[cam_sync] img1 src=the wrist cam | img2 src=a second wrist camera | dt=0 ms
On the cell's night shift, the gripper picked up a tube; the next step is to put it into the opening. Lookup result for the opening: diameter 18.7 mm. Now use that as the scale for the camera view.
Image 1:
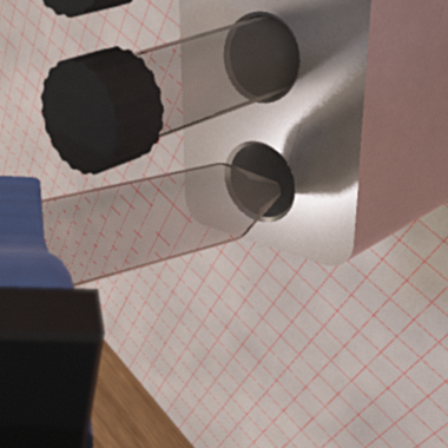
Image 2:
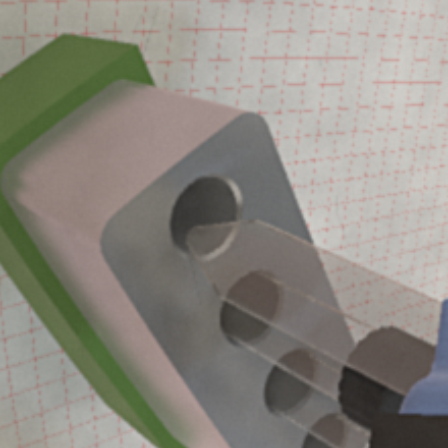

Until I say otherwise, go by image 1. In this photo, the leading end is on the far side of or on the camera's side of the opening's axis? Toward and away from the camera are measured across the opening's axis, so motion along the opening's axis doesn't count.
Camera's side
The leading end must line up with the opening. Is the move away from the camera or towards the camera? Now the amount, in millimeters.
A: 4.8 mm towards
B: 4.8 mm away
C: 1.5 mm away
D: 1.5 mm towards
B
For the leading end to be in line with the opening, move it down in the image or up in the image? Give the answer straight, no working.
Up
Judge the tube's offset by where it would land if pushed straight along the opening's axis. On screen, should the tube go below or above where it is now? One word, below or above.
above
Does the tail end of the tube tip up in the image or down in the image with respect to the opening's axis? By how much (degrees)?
Up, 7.9°
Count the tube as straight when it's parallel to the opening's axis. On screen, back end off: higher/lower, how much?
Higher, 7.9°
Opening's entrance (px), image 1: (258,182)
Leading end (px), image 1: (272,190)
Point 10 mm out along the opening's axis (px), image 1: (231,194)
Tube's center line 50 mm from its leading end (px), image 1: (105,231)
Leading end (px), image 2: (193,236)
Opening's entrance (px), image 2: (207,218)
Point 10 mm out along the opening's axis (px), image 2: (232,229)
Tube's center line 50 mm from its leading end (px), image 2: (368,321)
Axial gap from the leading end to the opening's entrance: 2.2 mm
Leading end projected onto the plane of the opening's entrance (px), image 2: (188,233)
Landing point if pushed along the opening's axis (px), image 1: (278,187)
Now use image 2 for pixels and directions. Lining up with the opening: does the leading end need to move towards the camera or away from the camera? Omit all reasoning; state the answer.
Away
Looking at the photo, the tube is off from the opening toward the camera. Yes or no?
Yes
